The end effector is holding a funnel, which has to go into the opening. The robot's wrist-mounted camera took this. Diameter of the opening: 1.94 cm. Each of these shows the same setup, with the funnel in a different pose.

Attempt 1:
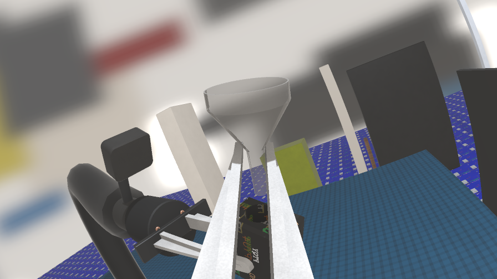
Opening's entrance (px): (258, 212)

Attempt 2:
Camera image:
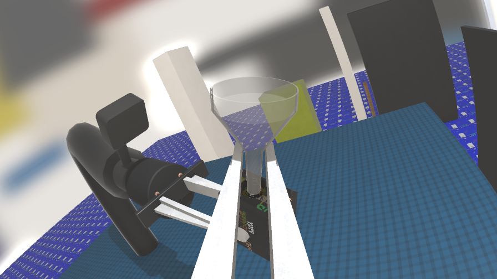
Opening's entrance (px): (253, 187)

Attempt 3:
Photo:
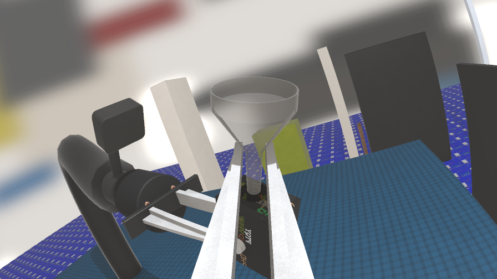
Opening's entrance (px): (253, 191)

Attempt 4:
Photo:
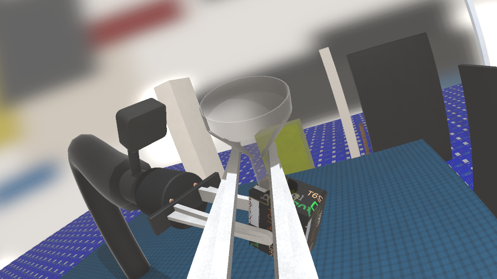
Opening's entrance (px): (284, 186)

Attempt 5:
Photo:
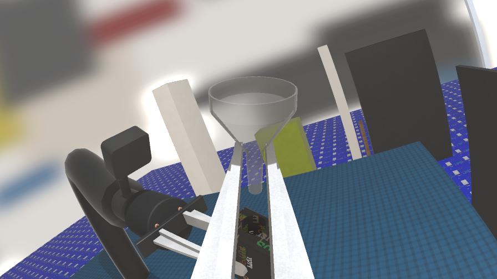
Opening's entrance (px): (253, 224)

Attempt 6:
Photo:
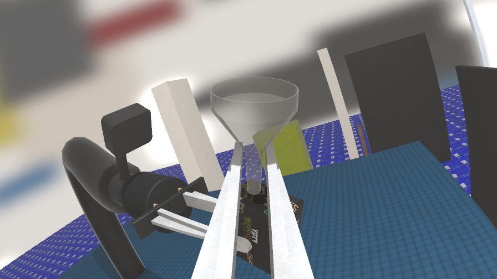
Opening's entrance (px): (260, 194)

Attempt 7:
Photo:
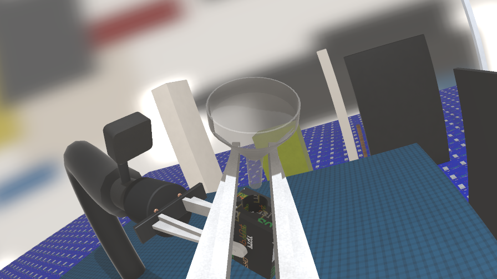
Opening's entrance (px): (254, 203)

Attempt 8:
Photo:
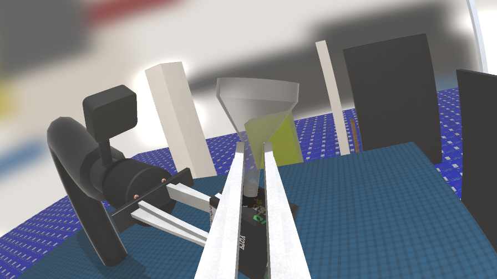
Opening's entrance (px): (250, 196)
